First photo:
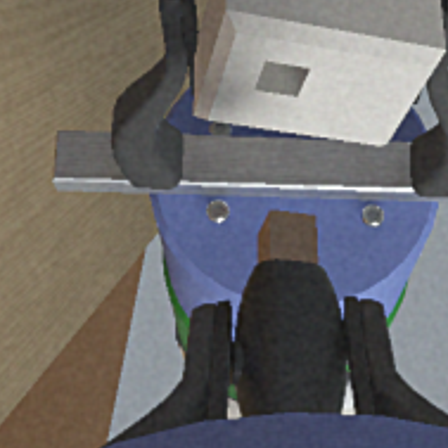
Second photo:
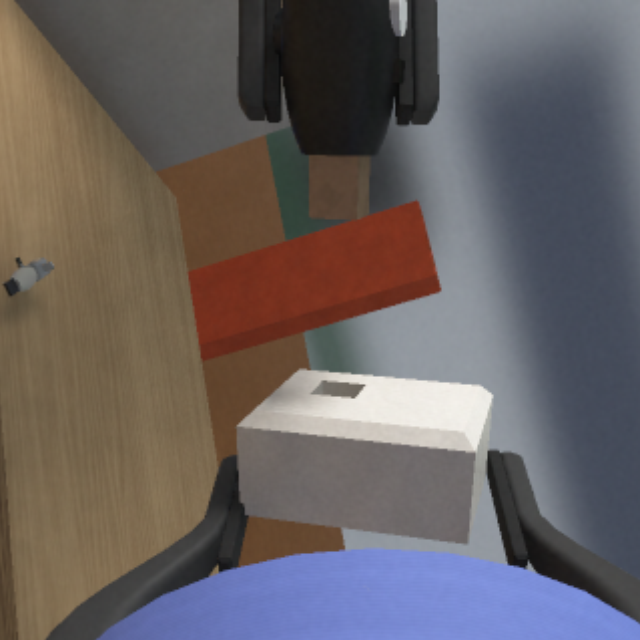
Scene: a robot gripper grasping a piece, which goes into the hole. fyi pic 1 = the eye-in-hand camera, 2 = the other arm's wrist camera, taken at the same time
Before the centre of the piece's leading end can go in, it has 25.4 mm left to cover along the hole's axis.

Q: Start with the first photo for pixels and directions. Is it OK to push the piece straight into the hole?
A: Yes. It's lined up and straight, so slide it straight in.

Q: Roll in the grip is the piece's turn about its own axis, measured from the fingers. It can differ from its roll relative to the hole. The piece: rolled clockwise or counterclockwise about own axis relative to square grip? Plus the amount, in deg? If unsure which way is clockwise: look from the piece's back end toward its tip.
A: 16° clockwise

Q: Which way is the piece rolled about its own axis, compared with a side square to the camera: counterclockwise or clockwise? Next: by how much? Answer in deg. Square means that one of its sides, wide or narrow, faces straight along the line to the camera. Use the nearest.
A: 16° clockwise
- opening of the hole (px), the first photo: (281, 79)
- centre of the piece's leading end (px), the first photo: (286, 223)
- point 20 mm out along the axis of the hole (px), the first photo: (285, 190)
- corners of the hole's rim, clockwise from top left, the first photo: (265, 60), (310, 68), (297, 97), (253, 90)
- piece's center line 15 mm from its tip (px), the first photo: (289, 318)
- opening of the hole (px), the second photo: (338, 389)
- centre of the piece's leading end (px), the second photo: (339, 216)
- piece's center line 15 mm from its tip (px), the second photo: (340, 99)
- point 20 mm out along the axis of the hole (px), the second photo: (339, 256)
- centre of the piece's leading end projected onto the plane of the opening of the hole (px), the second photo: (338, 389)
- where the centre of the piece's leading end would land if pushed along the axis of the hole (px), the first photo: (281, 79)

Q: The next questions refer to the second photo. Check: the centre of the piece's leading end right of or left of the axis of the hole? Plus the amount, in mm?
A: 0.0 mm
